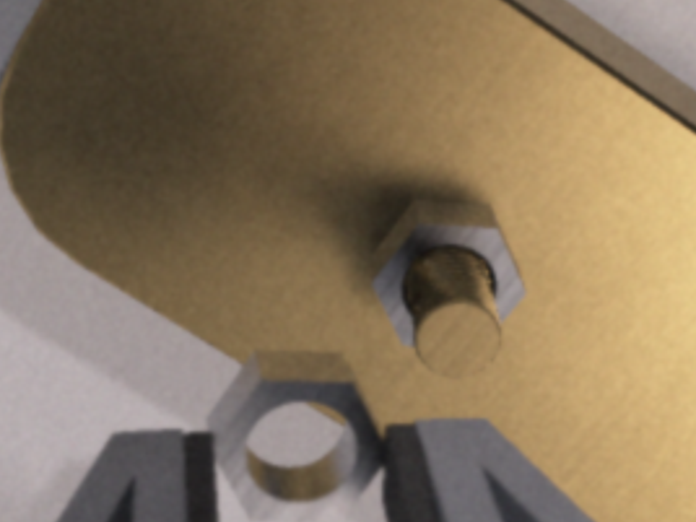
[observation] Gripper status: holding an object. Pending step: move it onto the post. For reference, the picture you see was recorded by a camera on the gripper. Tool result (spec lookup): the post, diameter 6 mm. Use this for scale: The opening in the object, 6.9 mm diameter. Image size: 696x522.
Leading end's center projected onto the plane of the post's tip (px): [294, 360]
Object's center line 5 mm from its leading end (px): [300, 452]
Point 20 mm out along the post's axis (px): [486, 494]
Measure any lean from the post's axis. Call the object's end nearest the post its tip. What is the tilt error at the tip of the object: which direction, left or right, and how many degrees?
Left, 7°
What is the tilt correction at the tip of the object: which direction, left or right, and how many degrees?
Right, 7°
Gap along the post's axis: 8.5 mm
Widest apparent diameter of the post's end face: 87 px
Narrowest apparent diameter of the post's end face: 76 px
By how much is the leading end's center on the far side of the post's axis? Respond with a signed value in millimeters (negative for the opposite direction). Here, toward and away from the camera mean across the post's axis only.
0.4
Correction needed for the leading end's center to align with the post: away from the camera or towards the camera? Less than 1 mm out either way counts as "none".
none
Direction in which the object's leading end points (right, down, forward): [-0.01, -0.44, 0.90]
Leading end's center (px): [292, 418]
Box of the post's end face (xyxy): [414, 301, 502, 378]
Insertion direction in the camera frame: [0.09, -0.50, 0.86]
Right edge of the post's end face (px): [502, 337]
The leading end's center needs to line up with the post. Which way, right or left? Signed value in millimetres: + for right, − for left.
11.1
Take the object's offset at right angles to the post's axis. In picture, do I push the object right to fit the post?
Yes
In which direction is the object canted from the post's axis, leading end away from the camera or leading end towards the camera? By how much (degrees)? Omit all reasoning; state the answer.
Away, 3 degrees
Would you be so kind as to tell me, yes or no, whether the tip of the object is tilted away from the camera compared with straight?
Yes
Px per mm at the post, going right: 15.1
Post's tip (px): [458, 340]
